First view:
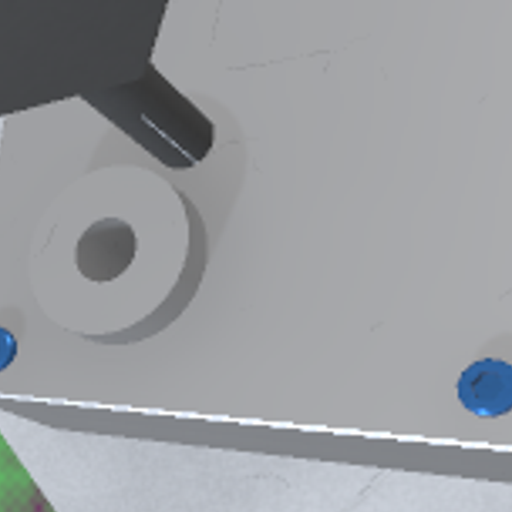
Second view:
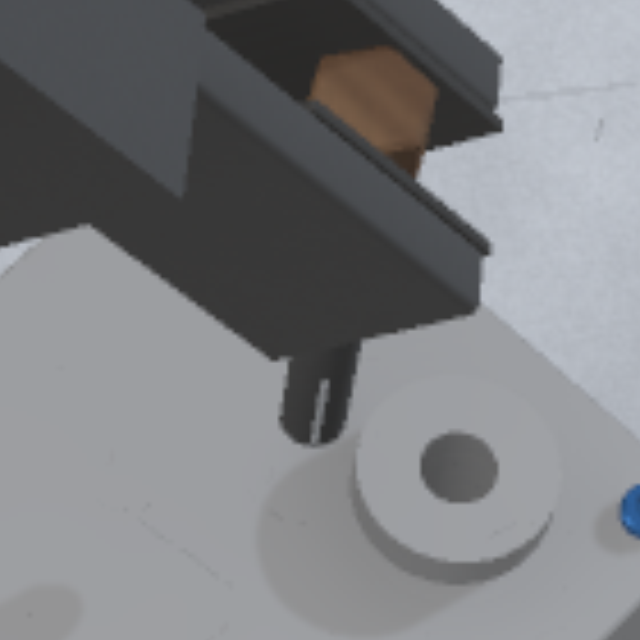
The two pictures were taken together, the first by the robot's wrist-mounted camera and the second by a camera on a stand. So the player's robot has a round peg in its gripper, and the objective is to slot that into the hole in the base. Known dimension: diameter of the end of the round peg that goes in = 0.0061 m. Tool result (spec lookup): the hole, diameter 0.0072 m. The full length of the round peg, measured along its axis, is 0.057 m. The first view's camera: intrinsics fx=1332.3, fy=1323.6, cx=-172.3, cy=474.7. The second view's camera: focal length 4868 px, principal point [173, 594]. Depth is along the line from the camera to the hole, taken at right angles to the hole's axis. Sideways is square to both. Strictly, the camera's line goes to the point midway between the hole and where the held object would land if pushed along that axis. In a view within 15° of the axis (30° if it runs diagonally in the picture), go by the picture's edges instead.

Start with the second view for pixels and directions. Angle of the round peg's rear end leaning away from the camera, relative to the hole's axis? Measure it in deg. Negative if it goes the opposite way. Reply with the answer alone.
1

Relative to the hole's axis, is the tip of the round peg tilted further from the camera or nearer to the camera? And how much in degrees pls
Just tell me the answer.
nearer, 1°

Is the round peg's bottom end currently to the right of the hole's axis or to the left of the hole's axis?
left
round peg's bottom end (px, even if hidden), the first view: [187, 142]
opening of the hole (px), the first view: [105, 249]
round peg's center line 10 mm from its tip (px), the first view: [146, 106]
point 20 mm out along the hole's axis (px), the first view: [11, 192]
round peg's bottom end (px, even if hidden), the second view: [311, 420]
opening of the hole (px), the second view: [458, 468]
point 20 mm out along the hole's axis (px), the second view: [487, 372]
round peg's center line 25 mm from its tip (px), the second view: [336, 289]
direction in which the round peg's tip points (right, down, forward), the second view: [-0.06, 0.42, 0.91]
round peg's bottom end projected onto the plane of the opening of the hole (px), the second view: [304, 454]
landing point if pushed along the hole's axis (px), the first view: [216, 165]
